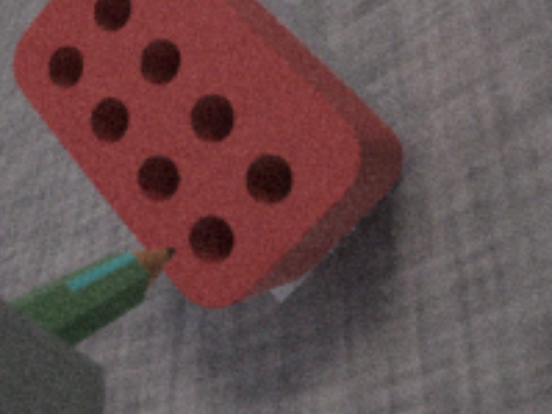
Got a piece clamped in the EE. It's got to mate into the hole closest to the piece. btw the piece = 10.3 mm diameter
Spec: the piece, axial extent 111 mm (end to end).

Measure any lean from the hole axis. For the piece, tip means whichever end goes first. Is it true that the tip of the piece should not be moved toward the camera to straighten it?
No
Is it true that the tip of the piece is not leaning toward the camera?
Yes
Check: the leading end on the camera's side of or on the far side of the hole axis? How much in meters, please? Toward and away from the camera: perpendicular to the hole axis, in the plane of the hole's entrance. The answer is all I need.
camera's side, 0.0001 m
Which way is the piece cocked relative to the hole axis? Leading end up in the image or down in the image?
up
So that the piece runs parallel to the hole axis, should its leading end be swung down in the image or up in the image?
down
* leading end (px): [173, 250]
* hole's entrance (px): [211, 239]
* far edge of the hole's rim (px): [189, 243]
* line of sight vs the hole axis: 26°
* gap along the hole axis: 0.0177 m
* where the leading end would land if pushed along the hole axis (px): [212, 242]
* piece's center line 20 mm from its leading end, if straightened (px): [118, 259]
